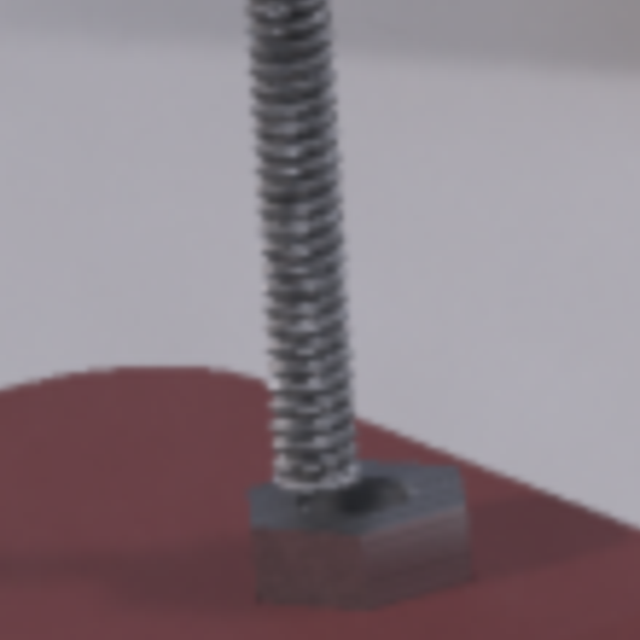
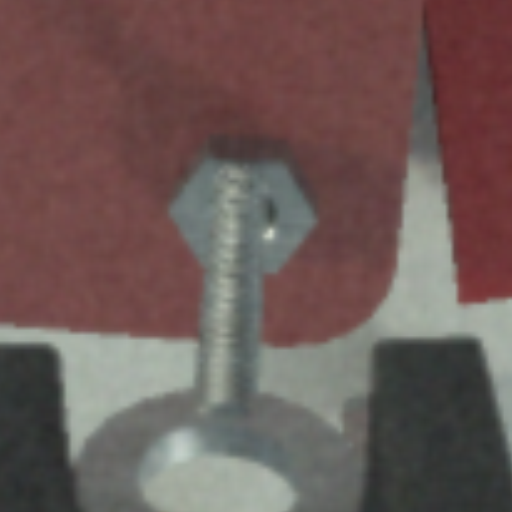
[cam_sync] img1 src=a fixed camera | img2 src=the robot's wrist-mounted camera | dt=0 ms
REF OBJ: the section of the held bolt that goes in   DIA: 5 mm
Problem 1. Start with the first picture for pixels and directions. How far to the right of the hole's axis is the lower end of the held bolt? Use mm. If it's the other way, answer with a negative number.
-2
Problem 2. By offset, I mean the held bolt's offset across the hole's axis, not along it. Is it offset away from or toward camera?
Away
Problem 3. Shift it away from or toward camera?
Toward
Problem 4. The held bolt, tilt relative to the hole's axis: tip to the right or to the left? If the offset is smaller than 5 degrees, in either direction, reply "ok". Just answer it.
ok
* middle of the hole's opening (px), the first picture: (356, 496)
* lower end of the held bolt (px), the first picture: (317, 479)
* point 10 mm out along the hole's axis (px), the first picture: (340, 328)
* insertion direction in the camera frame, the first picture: [0.08, 0.96, 0.26]
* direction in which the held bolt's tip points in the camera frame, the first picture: [0.05, 0.96, 0.26]
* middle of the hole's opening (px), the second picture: (242, 216)
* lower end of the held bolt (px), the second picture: (240, 183)
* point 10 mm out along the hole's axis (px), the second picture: (236, 274)
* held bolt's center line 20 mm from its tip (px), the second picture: (231, 310)
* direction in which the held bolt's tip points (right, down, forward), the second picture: [0.02, -0.38, 0.93]
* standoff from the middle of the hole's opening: 0 mm
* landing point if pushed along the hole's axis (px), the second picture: (241, 182)
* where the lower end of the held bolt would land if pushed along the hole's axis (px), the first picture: (317, 483)
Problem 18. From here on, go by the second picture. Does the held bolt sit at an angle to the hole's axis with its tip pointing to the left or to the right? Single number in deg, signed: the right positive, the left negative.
-1
